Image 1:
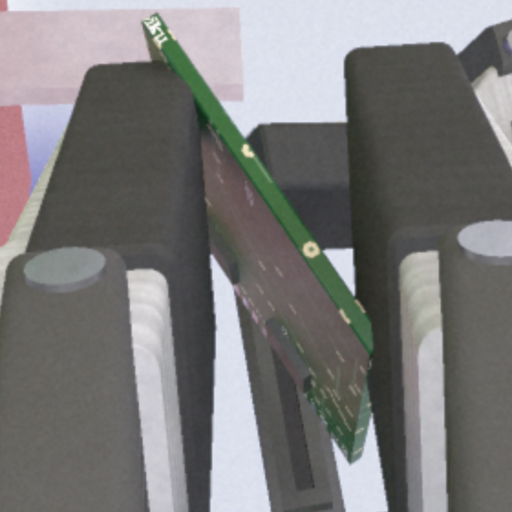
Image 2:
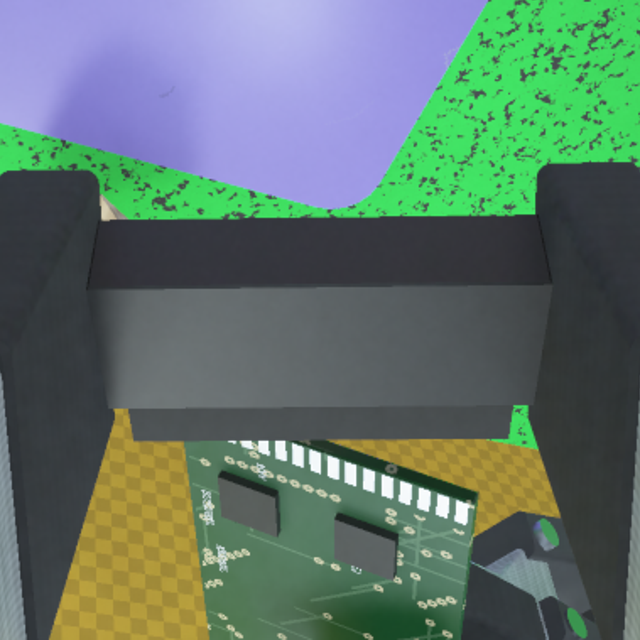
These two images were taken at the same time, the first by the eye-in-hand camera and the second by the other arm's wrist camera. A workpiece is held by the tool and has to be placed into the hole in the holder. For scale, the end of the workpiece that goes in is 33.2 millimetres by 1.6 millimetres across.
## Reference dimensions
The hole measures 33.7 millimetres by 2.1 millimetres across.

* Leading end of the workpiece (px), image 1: [273, 336]
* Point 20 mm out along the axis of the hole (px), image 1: [275, 301]
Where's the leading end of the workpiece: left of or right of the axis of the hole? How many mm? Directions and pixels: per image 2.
Right, 0.3 mm
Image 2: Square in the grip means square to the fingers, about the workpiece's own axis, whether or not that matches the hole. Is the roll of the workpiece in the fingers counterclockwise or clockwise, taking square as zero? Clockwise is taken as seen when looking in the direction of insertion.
Counterclockwise
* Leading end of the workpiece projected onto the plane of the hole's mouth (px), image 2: [323, 412]
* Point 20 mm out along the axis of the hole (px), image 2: [321, 527]
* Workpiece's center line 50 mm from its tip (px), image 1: [259, 196]
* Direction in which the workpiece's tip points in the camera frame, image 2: [-0.03, -0.76, -0.65]
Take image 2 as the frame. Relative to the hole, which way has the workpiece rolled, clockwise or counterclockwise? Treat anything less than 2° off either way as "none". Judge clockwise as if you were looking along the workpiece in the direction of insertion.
Counterclockwise
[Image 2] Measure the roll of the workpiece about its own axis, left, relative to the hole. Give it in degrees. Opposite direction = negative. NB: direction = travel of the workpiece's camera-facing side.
23
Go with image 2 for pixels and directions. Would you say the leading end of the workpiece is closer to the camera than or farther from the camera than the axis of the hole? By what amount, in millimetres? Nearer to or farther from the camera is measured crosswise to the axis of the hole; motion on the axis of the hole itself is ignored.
Farther, 0.6 mm
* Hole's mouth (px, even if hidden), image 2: [320, 416]
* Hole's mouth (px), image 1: [279, 344]
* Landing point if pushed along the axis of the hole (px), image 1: [274, 347]
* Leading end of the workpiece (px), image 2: [323, 444]
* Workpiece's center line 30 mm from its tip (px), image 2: [325, 596]
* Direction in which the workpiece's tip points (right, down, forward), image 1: [0.05, 0.43, 0.90]
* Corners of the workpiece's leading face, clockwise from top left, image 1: [192, 225], [203, 218], [361, 457], [349, 465]
